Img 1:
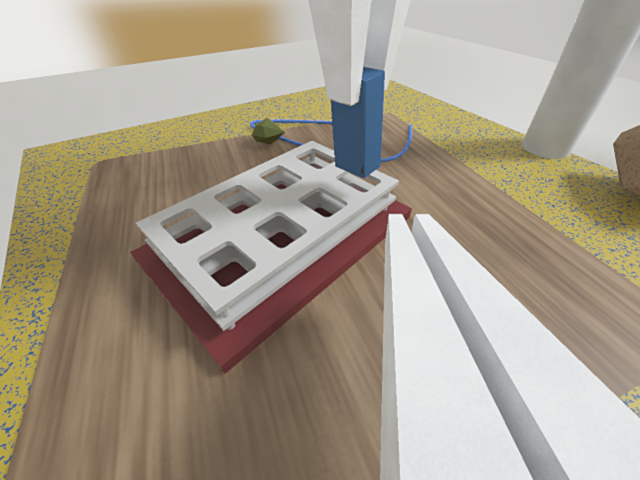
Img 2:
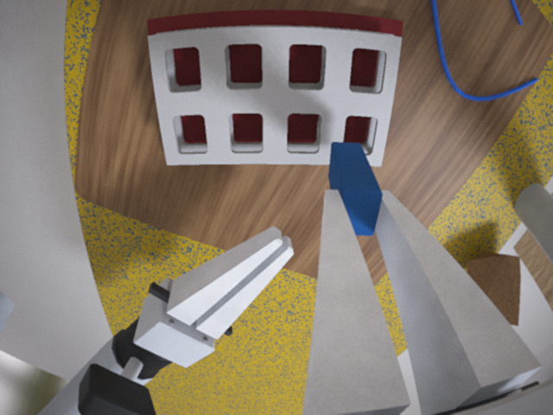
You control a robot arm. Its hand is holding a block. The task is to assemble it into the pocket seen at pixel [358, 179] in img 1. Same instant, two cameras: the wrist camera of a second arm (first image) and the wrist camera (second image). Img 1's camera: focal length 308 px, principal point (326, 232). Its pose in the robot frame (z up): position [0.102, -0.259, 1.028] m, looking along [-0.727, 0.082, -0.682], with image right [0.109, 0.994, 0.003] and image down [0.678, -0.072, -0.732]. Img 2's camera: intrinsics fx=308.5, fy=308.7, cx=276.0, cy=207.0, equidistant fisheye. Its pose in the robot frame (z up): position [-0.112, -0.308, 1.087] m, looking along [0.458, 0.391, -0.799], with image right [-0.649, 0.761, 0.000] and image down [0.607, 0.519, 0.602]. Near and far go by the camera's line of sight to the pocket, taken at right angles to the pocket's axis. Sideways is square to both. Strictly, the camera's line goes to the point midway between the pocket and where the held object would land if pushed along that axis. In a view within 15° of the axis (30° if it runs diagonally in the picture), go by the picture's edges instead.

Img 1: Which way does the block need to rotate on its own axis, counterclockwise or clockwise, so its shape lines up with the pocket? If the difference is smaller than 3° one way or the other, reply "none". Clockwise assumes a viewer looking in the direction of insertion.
none
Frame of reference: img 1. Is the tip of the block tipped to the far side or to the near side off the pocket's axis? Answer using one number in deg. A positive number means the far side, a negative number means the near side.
1.2
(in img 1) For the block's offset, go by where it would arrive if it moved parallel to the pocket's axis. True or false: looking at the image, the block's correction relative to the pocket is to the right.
True
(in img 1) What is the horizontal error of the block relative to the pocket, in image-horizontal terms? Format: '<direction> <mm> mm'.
left 1 mm
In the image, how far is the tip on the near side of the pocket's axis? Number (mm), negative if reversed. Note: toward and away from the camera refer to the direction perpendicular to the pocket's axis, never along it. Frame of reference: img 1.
16
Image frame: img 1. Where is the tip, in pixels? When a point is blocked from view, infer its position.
(357, 166)
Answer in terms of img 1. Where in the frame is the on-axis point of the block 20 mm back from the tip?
(357, 137)
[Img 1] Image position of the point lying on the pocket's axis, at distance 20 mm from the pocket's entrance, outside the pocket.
(360, 154)
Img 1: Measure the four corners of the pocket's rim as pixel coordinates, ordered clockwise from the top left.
(333, 177), (353, 166), (383, 180), (364, 193)
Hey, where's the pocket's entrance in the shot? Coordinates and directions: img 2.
(359, 136)
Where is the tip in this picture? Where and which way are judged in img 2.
(344, 161)
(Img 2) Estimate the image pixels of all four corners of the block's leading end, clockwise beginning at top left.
(331, 142), (360, 143), (355, 178), (328, 177)
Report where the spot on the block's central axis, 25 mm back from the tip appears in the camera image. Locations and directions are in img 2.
(350, 180)
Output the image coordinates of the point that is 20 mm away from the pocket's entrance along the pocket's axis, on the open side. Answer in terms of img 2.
(367, 149)
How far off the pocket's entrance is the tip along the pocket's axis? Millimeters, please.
20 mm
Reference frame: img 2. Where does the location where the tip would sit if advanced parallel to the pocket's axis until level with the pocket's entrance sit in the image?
(338, 146)
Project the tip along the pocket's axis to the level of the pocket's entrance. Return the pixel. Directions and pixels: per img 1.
(355, 191)
